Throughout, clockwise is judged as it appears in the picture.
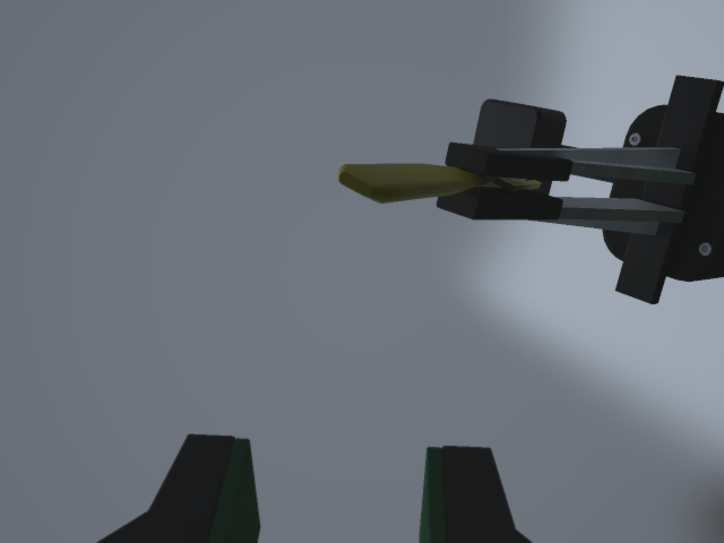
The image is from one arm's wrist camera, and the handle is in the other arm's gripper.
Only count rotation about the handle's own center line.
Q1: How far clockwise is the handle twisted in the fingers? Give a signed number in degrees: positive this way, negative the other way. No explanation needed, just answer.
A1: 13
